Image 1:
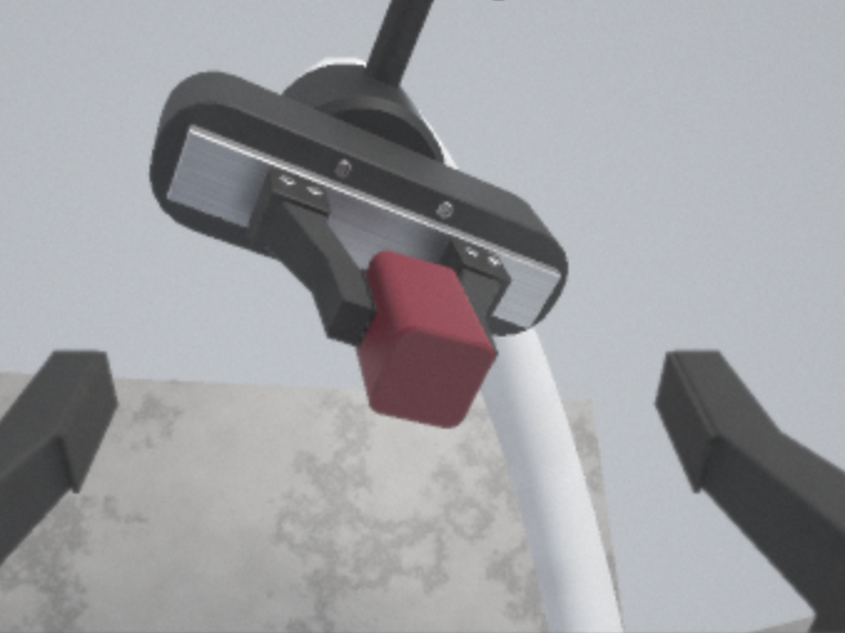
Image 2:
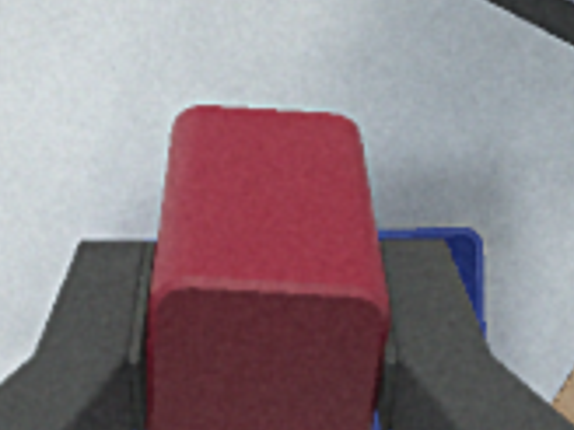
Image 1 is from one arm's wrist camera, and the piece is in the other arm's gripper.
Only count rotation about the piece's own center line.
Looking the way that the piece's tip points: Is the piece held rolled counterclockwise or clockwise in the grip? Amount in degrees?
4 deg clockwise
